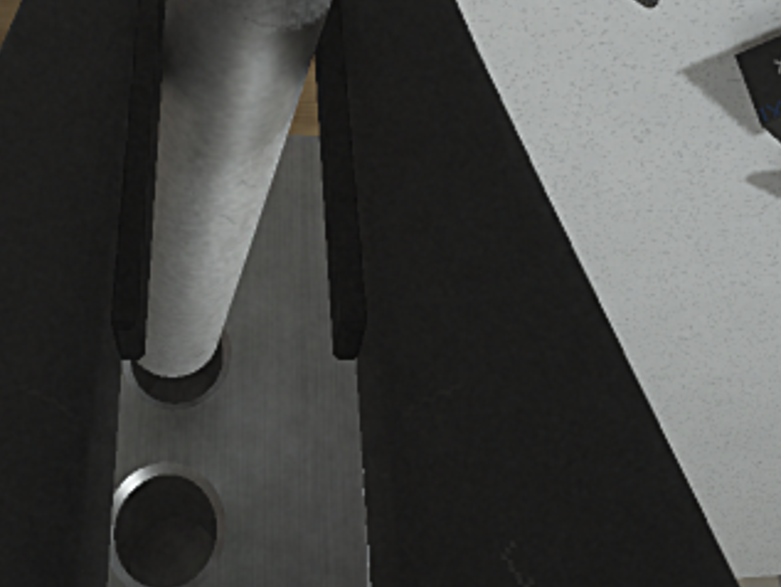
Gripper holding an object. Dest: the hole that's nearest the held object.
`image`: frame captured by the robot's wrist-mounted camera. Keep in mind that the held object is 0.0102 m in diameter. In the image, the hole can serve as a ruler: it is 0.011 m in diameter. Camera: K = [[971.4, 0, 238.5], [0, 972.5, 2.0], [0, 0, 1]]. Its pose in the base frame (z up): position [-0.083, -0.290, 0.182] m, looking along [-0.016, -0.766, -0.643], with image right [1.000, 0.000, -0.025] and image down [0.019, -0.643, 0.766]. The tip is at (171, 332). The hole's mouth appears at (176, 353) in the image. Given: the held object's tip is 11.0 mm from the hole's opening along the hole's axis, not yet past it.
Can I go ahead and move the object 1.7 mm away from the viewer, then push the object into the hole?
Not yet. Swing the object's back end 7.9° to the left, pivoting on its tip. Then make that move, and push it straight in.
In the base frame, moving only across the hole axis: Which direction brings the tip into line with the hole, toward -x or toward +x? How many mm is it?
0.1 mm -x
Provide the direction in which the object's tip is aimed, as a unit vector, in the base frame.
[-0.14, -0.99, 0.00]
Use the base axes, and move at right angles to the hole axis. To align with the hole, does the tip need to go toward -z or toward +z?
-z
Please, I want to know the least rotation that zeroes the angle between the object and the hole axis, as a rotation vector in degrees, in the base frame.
[0, 0, 8]
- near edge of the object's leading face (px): (176, 370)
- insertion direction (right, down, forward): [0.00, 0.64, 0.77]
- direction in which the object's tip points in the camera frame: [-0.14, 0.64, 0.76]
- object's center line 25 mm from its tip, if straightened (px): (156, 223)
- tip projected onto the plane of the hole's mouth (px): (176, 368)
